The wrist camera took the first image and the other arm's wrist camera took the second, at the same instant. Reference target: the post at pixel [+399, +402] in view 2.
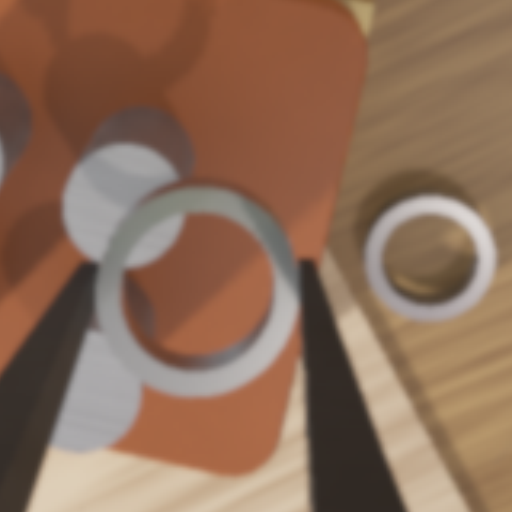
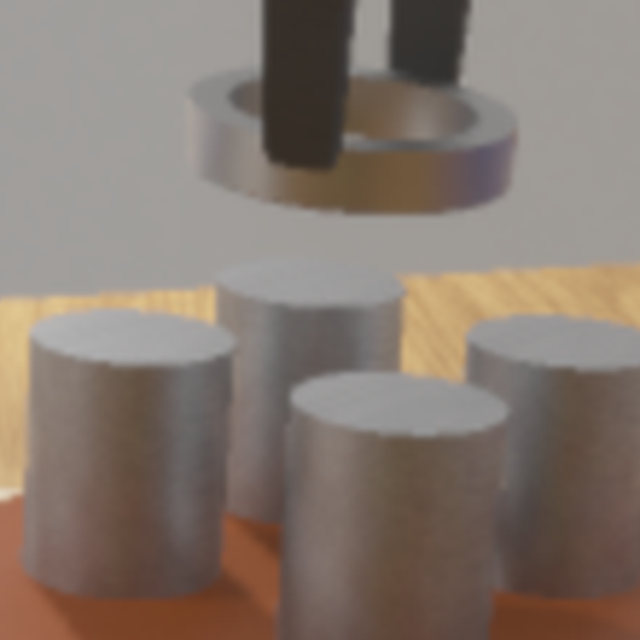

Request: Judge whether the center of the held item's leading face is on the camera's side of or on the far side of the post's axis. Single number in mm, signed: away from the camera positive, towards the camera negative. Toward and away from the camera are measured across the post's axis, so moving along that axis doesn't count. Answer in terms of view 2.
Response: -14

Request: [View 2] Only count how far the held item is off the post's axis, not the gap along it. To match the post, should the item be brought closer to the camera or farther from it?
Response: Farther

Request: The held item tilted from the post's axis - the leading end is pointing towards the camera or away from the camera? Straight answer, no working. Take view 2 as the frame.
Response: away

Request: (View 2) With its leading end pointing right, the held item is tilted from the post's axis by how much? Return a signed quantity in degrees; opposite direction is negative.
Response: -2

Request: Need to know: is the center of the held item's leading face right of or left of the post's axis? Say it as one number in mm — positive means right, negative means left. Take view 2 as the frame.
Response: -7

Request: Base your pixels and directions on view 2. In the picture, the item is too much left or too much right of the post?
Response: Too much left
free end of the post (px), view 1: (124, 205)
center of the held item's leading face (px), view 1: (198, 276)
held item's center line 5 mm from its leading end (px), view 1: (198, 288)
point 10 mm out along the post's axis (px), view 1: (116, 225)
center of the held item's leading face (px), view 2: (347, 168)
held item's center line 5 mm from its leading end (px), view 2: (352, 119)
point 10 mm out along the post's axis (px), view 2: (406, 310)
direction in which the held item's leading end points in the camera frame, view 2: [-0.08, 0.93, 0.37]
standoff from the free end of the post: 27 mm
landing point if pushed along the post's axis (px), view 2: (329, 437)
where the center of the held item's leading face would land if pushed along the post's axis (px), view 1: (208, 215)
